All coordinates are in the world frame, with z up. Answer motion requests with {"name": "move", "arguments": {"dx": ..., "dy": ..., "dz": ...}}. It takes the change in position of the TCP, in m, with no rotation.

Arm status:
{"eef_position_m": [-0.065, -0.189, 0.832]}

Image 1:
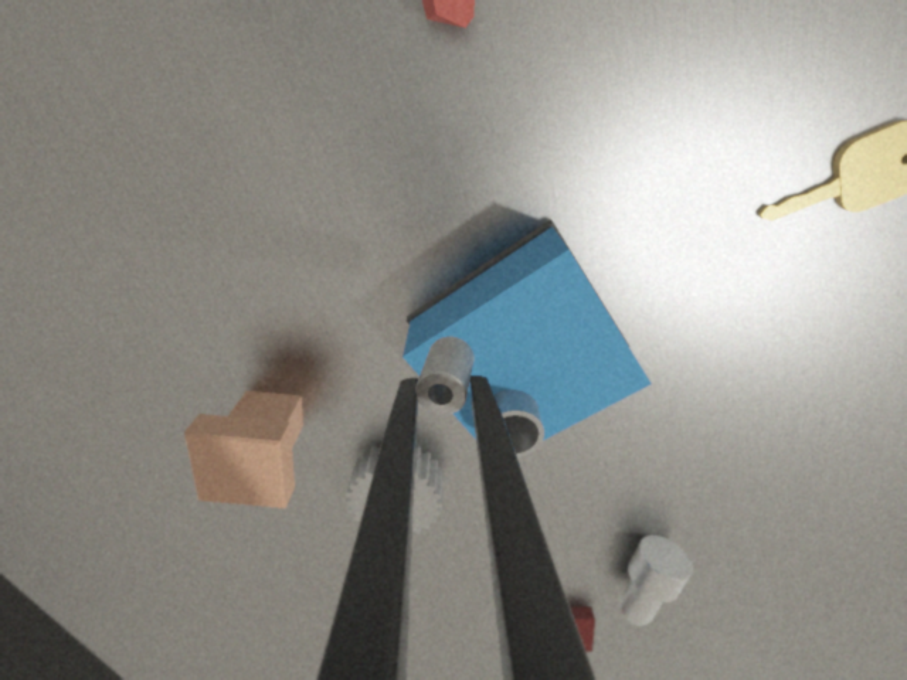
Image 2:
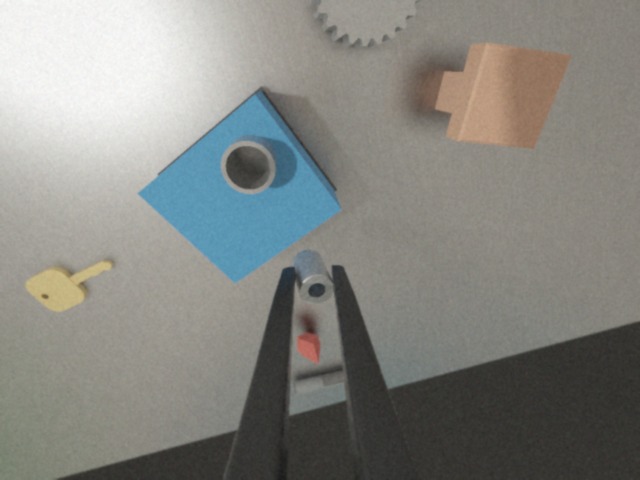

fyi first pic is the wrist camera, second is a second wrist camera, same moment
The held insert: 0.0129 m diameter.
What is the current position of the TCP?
[-0.065, -0.189, 0.832]
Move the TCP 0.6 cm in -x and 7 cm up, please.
{"name": "move", "arguments": {"dx": -0.006, "dy": 0.000, "dz": 0.070}}
